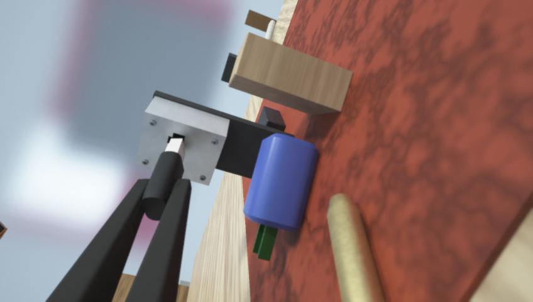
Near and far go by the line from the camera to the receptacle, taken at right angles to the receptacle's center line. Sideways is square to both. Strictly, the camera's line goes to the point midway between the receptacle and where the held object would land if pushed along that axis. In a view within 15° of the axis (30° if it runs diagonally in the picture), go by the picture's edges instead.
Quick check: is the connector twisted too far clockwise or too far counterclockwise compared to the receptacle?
counterclockwise

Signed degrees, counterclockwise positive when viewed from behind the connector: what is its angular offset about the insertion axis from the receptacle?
+21

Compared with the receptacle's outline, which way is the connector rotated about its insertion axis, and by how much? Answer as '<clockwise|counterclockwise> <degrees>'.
counterclockwise 21

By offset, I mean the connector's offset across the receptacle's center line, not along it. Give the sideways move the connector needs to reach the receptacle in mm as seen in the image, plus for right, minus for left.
-2 mm

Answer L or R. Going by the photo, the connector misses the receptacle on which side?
R

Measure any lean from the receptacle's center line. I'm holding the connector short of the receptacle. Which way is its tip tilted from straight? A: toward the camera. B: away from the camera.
A
